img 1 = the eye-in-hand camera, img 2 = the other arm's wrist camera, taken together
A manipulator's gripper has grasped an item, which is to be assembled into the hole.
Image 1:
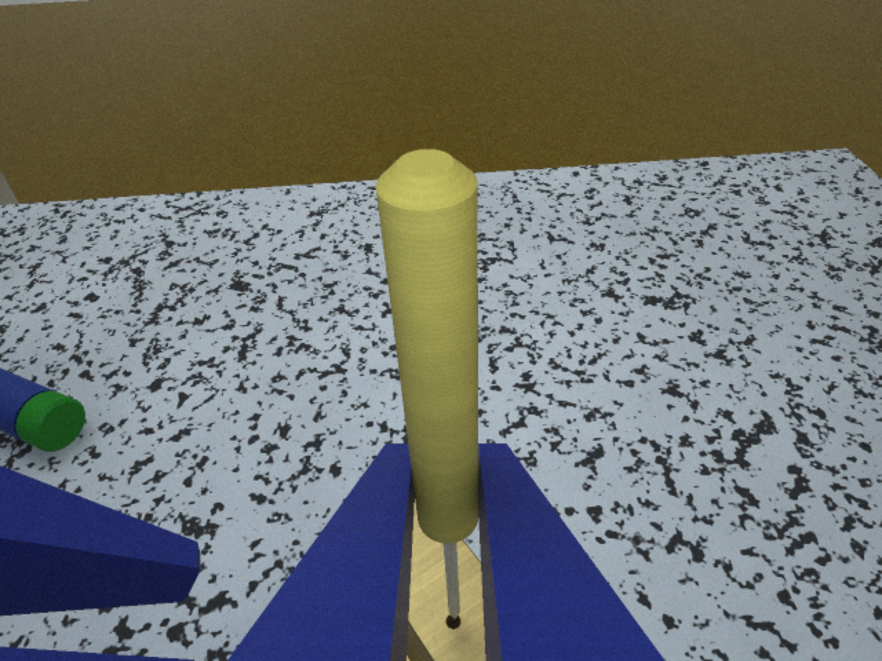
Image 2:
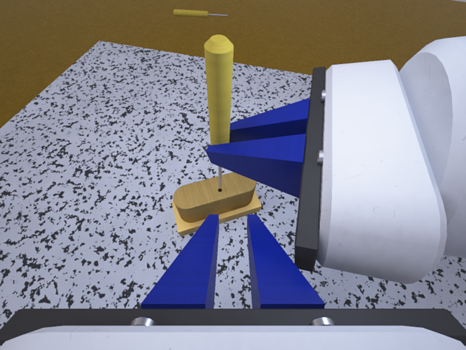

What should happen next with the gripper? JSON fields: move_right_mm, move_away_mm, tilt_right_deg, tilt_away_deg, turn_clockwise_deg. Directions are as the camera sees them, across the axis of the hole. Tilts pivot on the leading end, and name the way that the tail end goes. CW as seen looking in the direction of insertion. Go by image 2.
{"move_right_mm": -0.2, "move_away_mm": -0.3, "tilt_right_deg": 0, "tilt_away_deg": 0, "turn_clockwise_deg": 0}
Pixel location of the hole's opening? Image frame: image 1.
[453, 621]
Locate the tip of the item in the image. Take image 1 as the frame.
[454, 618]
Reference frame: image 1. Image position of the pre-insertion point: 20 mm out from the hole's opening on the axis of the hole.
[449, 569]
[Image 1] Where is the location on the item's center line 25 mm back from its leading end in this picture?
[450, 549]
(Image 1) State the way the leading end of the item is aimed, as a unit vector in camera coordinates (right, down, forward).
[0.04, 0.74, 0.67]
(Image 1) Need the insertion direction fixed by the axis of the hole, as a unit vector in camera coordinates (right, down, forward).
[0.04, 0.74, 0.67]
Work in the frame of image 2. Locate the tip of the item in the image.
[220, 188]
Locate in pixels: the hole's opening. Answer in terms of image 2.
[220, 190]
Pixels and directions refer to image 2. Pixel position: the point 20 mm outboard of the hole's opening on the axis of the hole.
[219, 173]
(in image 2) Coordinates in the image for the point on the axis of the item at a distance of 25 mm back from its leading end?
[220, 167]
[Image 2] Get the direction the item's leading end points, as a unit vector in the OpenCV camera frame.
[-0.05, 0.54, 0.84]
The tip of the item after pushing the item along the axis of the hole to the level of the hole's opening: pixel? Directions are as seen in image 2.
[220, 189]
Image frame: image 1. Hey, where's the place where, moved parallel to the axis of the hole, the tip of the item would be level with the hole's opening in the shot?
[455, 621]
